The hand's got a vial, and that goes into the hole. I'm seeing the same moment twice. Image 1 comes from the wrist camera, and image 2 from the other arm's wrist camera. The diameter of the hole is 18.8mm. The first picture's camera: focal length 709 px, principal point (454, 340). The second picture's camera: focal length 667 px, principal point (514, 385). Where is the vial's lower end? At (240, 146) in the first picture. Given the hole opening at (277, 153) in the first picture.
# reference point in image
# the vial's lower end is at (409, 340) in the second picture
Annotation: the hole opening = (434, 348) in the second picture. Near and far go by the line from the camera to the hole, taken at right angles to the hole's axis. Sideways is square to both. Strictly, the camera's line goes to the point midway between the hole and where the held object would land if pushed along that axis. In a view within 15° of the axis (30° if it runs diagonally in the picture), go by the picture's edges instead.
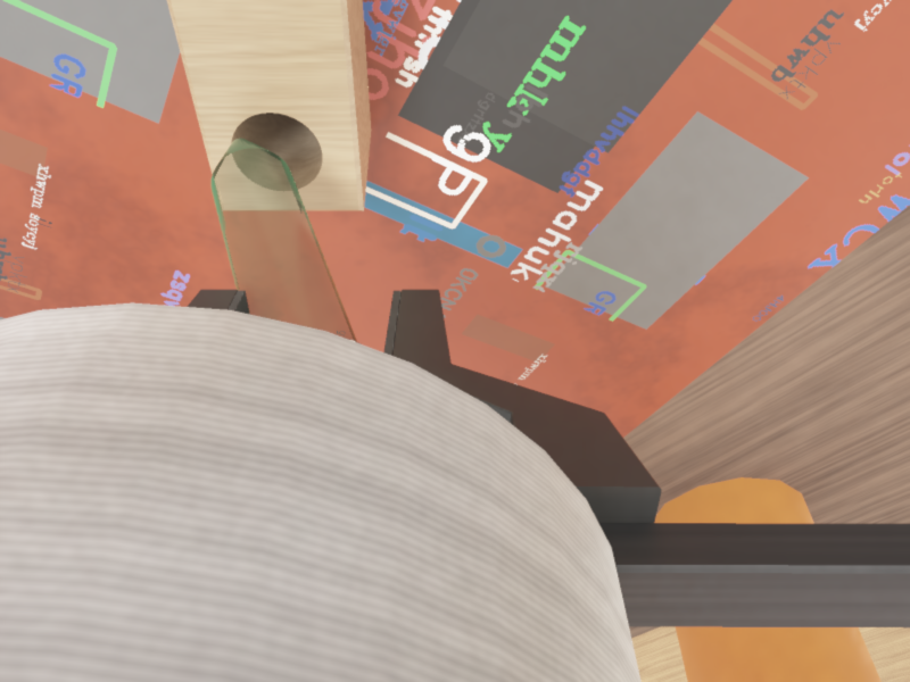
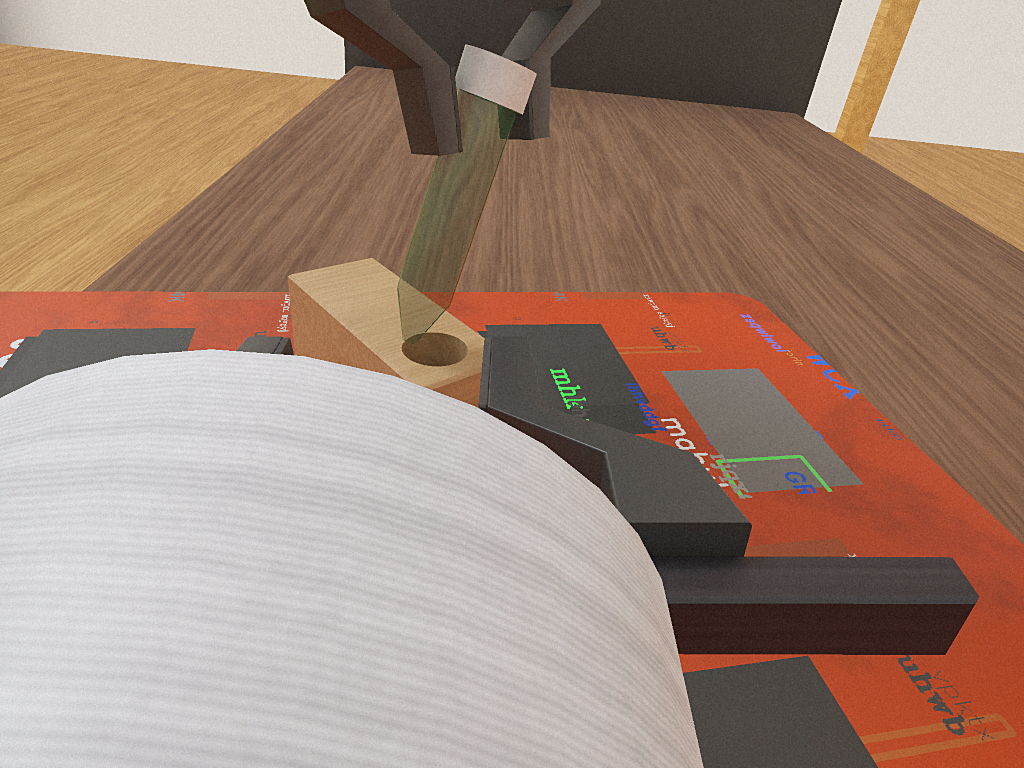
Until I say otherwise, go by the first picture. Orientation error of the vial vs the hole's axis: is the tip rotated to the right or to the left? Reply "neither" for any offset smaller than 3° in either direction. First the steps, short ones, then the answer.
Tip at (240, 146)
50 mm back along its center line: (292, 309)
If it were straight, that would be at (184, 321)
The difference has a component of 100.5 px to the right
At about 6.66 px/mm, that's 100.5 / 6.66 = 15.1 mm
Its rear end leans asin(15.1 / 50) = 18° that way, so its tip points to the left
Answer: left
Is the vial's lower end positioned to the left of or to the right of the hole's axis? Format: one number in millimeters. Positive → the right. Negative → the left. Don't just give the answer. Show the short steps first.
Tip at (240, 146), hole at (277, 153)
Gap along the axis ≈ 2.8 mm
Pushed straight in, it lands at (242, 139)
Its miss has a component of 37.1 px to the left
Scale that way ≈ 5.09 px/mm
Offset = 37.1 / 5.09 = 7.3 mm
Answer: -7.3
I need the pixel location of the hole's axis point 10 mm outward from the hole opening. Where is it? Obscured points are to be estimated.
(270, 181)
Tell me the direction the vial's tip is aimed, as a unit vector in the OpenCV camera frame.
[-0.36, -0.69, 0.63]
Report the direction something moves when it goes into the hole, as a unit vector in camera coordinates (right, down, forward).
[-0.03, -0.73, 0.69]
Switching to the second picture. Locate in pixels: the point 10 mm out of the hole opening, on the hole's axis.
(436, 317)
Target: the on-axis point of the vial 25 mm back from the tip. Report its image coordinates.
(436, 256)
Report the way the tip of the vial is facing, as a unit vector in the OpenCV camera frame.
[-0.35, 0.87, 0.34]
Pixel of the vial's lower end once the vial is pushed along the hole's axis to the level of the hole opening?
(409, 349)
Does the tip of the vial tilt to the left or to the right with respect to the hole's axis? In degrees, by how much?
16° left
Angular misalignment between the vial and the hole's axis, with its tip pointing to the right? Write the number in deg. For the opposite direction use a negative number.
-16
